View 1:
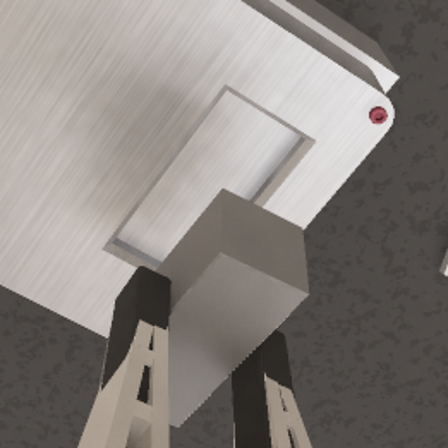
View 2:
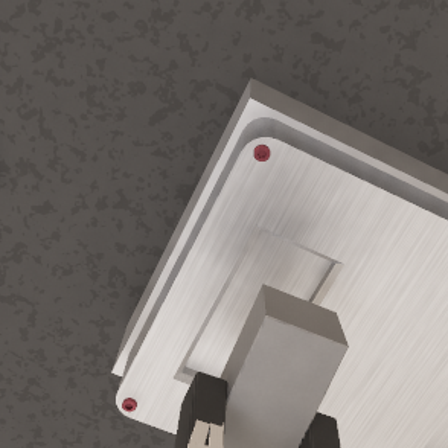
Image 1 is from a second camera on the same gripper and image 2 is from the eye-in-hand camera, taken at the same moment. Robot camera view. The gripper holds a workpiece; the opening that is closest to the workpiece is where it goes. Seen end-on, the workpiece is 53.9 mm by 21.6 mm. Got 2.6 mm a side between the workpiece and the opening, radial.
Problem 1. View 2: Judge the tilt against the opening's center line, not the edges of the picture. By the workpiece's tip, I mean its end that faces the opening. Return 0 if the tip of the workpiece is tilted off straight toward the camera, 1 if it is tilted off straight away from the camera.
1
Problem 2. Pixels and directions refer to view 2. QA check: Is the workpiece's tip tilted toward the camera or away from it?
The tip is tilted 9° away from the camera.
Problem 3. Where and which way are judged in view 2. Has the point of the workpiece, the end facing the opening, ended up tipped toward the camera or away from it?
Away from it
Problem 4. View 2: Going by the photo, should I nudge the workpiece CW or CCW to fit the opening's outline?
Nudge it 3° CW.
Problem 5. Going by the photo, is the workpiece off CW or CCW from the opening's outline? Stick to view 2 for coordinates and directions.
It's off 3° CCW.
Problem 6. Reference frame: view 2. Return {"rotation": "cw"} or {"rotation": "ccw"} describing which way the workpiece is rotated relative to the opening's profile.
{"rotation": "ccw"}
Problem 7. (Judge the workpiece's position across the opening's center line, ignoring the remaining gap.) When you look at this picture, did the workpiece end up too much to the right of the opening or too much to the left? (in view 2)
right
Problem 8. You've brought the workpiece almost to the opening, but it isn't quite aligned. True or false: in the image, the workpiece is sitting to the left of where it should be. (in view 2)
False
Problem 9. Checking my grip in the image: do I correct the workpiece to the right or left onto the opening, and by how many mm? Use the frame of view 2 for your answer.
Left, 1 mm
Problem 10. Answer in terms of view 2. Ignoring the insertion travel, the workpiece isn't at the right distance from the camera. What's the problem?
It's too close to the camera.
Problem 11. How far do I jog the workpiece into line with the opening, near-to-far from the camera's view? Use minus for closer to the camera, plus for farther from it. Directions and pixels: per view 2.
+3 mm
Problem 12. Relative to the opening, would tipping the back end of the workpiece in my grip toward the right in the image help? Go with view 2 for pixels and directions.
No
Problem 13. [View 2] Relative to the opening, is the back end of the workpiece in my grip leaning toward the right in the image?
Yes
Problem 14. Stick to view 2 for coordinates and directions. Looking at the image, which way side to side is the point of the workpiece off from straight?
Left
